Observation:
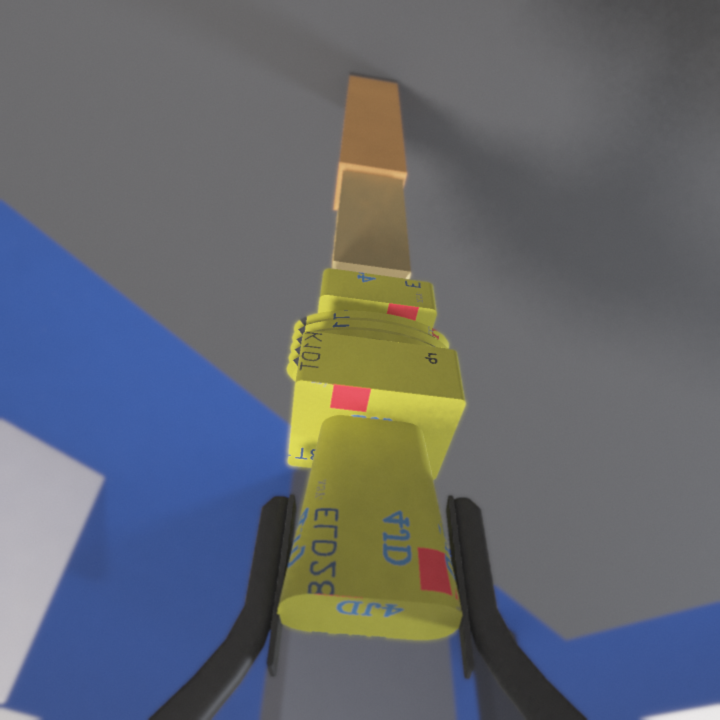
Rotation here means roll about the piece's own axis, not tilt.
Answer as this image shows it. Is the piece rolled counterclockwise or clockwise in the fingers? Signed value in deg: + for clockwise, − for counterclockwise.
9
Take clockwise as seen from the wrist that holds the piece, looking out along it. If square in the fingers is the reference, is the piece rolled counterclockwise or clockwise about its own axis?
Clockwise
